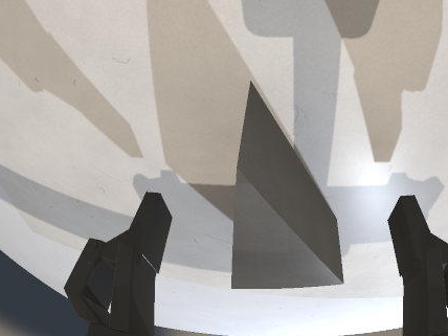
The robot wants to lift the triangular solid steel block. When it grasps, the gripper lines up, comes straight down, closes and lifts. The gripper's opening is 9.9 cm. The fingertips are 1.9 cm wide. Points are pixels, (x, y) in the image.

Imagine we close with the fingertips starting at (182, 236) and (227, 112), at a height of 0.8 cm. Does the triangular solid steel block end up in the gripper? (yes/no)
no
